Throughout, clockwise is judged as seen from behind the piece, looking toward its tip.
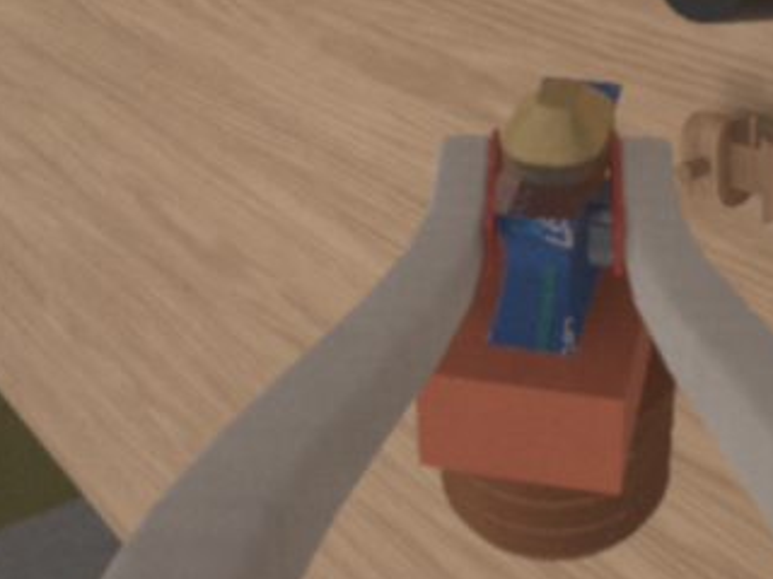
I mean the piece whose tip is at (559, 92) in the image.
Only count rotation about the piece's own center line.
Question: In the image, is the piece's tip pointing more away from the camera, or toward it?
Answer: toward
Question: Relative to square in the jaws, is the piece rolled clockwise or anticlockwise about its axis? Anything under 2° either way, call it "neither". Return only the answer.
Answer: anticlockwise
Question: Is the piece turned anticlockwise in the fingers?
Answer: yes
